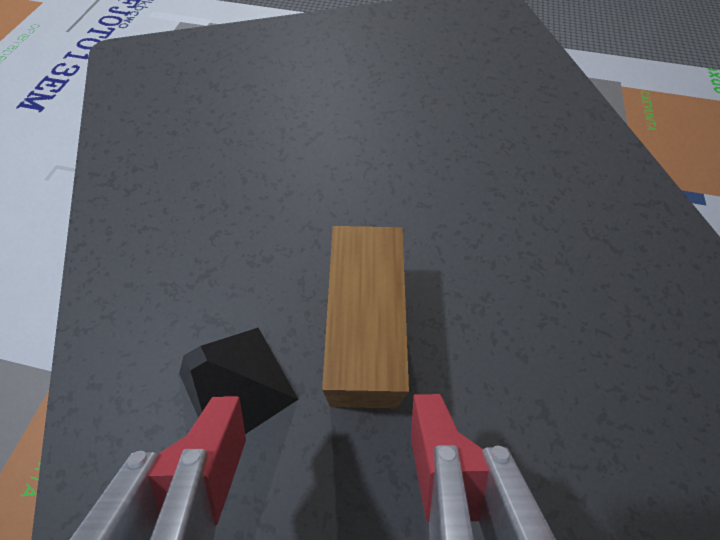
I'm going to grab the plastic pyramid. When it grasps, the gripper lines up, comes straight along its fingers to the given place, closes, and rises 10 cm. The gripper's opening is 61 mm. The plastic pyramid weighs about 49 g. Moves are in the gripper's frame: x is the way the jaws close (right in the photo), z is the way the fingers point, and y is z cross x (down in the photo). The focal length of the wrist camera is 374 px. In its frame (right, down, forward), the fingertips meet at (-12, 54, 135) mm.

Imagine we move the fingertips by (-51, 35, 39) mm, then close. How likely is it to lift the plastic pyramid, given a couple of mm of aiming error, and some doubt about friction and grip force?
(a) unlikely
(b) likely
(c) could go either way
a

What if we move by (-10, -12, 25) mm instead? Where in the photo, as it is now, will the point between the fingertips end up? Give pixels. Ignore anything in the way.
(306, 351)

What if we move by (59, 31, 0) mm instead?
(481, 477)

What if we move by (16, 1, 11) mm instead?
(370, 398)

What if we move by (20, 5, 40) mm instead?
(377, 362)

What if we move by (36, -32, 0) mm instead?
(435, 342)

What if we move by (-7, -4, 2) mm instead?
(307, 405)

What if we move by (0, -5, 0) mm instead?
(327, 406)
